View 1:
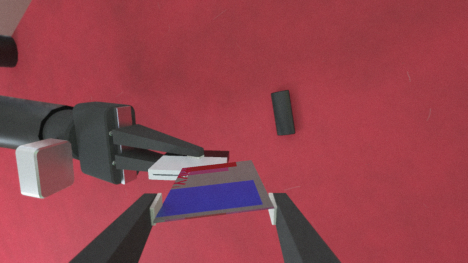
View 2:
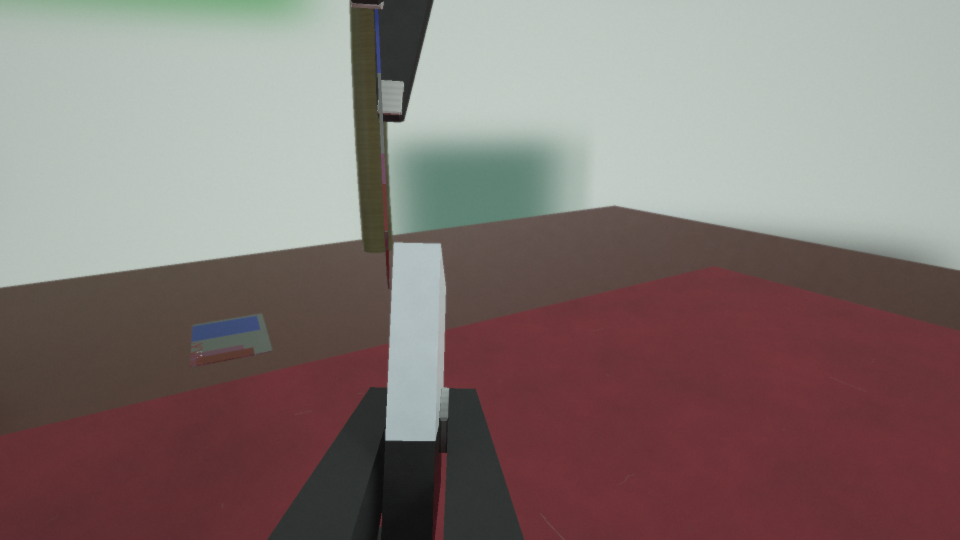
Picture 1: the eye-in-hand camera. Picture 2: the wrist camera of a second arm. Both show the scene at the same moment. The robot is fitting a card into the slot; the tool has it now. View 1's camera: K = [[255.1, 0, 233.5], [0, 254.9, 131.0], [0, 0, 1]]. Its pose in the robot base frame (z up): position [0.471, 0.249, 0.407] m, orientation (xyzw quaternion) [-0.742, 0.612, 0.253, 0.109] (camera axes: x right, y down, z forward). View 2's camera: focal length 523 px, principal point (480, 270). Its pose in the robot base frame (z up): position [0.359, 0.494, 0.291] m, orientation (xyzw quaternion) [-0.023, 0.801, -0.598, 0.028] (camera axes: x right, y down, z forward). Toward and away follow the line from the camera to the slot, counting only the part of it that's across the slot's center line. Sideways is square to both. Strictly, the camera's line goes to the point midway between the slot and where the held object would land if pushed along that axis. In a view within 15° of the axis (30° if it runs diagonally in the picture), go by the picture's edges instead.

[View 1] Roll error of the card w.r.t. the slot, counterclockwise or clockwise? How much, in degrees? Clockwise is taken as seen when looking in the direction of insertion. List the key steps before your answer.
Across its tip, its midline runs from (184, 168) to (249, 160)
Matched to the slot, that would run from (183, 164) to (249, 164)
So it's rolled about 6° counterclockwise
Final answer: counterclockwise, 6°
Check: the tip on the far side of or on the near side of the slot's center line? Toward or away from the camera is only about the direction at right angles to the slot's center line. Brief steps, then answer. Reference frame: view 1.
View 1: tip at (217, 164), slot at (185, 175)
View 2: tip at (387, 265), slot at (426, 270)
Let g be the gap along the axis, d the offset away from view 1's camera, and s the offset to the right in view 1
s ≈ 18.1 mm
In view 1 it looks -20.3 mm out along the axis: 0.47 g + 0.88 d - 0.08 s = -20.3
In view 2 it looks 1.1 mm out along the axis: 0.99 g + 0.08 d - 0.14 s = 1.1
Solving: g = 5.6 mm, d = -24.4 mm
Final answer: near side
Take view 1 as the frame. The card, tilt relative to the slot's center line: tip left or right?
left
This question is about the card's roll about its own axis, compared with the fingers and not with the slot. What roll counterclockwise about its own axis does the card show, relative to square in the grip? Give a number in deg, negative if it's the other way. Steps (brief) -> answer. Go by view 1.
Across its tip, its midline runs from (184, 168) to (249, 160)
Square in the fingers, that would run from (183, 164) to (249, 164)
So it's rolled about 6° counterclockwise
Final answer: 6
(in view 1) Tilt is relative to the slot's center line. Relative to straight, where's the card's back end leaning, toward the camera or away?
It's leaning toward the camera.
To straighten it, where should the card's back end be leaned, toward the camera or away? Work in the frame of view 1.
It should be leaned away from the camera.
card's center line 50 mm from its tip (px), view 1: (215, 186)
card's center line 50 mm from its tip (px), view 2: (381, 118)
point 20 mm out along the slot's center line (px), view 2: (428, 191)
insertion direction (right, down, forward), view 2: [-0.02, 0.99, -0.17]
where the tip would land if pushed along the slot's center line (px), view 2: (386, 284)
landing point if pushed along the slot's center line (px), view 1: (218, 161)
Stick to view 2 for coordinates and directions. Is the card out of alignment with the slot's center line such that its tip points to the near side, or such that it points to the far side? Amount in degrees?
near side, 8°
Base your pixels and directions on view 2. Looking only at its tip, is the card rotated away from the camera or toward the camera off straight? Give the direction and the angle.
Toward the camera, 8°
